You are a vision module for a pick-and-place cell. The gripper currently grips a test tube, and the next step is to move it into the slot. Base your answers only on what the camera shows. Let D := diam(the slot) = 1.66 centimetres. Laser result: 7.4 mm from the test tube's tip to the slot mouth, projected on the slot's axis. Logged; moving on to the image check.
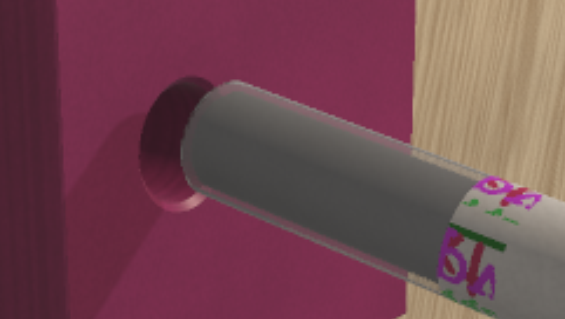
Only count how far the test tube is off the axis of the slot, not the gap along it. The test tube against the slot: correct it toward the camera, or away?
away
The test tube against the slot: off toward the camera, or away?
toward the camera
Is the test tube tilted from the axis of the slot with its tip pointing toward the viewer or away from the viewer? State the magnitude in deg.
3° toward
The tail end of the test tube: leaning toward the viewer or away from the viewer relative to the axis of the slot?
away
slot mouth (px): (186, 144)
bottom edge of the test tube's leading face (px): (199, 186)
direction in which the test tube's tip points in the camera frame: [-0.82, -0.34, 0.46]
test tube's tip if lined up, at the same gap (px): (228, 153)
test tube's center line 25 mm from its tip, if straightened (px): (373, 168)
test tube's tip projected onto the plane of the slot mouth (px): (173, 127)
